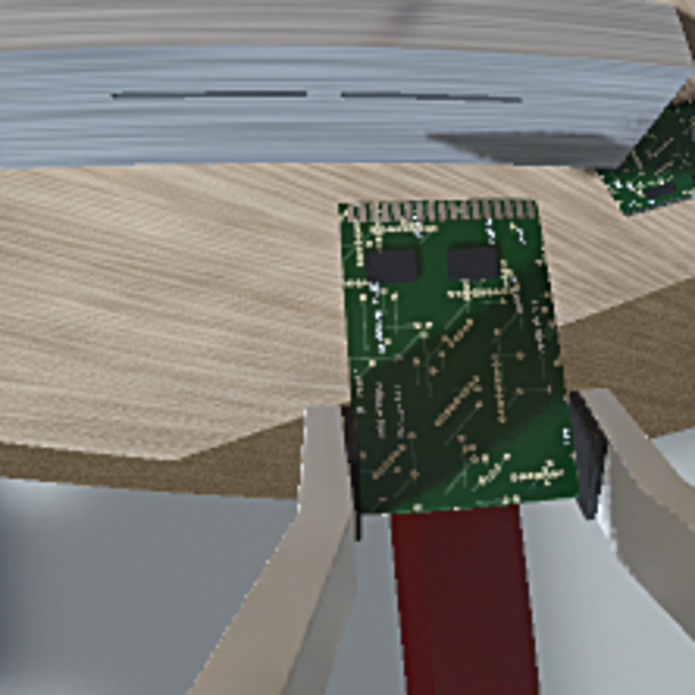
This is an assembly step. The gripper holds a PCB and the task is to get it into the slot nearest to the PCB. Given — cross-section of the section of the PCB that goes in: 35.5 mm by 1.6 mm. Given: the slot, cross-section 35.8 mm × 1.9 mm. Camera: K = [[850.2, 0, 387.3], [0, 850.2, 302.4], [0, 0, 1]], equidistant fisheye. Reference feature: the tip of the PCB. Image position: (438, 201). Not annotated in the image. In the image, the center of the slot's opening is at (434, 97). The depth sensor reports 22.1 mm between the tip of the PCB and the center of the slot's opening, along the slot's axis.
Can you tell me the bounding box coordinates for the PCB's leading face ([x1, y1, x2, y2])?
[338, 197, 536, 206]
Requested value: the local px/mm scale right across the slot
5.3
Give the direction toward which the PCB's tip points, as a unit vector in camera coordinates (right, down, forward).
[-0.08, -0.93, 0.35]
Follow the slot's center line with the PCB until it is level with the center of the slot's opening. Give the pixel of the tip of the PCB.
(424, 98)
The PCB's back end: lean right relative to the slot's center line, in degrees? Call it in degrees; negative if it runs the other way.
-1
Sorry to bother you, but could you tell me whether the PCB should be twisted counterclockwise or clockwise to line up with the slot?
Clockwise
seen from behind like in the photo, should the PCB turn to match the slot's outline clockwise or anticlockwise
clockwise
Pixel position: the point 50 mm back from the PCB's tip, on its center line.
(469, 485)
